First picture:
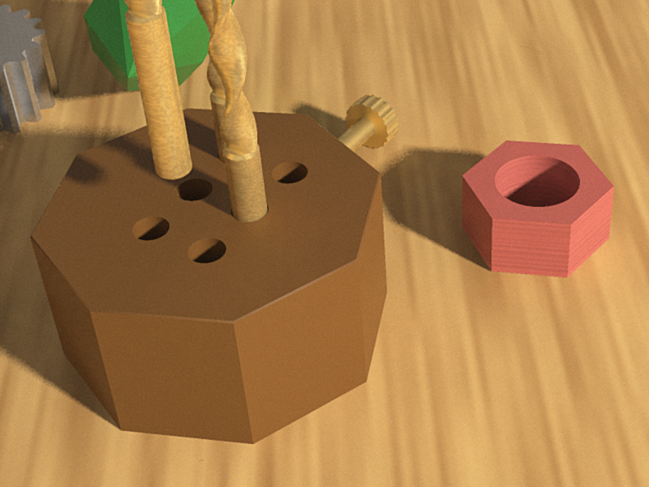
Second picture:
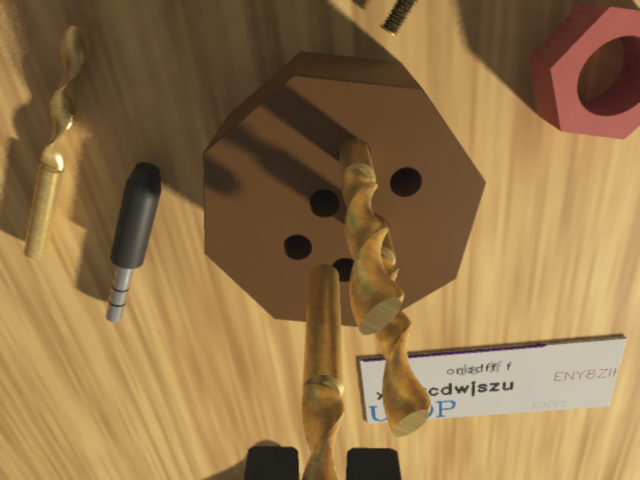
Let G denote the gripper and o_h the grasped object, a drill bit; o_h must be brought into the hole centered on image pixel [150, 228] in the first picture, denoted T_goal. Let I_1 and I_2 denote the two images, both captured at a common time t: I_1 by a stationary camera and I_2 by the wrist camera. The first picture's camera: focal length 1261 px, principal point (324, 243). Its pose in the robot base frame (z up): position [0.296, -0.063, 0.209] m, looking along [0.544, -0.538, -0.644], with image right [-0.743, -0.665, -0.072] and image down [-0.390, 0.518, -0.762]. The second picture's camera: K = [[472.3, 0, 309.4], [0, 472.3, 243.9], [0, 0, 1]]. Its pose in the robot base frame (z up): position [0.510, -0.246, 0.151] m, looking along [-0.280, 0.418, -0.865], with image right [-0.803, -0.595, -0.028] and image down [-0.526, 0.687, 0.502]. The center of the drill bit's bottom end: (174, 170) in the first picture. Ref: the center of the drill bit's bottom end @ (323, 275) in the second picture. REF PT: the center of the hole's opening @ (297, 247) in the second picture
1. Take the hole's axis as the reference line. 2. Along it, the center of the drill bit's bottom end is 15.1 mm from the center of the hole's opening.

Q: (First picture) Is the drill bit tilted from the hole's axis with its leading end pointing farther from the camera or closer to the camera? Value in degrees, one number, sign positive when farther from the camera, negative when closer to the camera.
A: 0
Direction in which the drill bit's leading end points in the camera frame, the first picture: [0.07, 0.76, 0.64]
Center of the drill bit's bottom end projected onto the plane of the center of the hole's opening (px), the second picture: (323, 245)
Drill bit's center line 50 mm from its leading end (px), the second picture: (322, 448)
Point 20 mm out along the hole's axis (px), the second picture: (293, 288)
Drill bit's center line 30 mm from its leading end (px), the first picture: (151, 48)
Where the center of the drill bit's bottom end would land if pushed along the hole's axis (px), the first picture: (184, 226)
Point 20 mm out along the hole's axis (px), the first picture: (135, 154)
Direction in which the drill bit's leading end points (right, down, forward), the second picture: [0.03, -0.50, 0.86]
